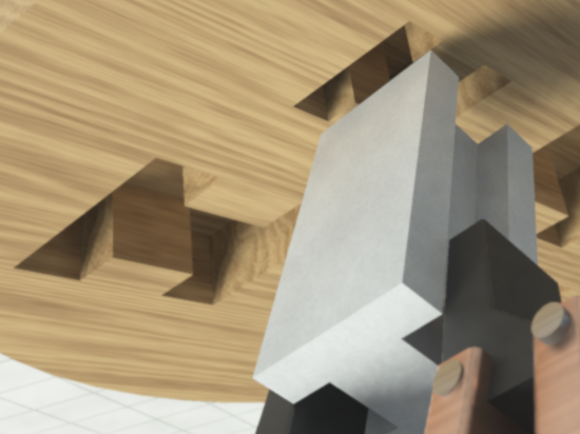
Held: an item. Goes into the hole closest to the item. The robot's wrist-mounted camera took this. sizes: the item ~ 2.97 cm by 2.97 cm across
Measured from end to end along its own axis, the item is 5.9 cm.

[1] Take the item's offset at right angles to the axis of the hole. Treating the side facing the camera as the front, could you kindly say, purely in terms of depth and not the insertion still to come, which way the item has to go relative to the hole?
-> Toward the front
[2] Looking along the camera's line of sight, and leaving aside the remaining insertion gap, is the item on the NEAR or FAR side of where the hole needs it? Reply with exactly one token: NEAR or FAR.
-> FAR
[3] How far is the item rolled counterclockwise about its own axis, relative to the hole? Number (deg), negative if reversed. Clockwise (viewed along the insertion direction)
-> 0
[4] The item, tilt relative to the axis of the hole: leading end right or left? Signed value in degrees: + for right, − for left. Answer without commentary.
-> 11
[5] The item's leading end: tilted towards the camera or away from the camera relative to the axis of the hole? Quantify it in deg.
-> away, 23 deg
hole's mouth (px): [405, 93]
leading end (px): [427, 140]
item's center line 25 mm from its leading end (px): [417, 225]
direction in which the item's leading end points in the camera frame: [-0.01, -0.59, 0.81]
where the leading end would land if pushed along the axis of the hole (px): [419, 103]
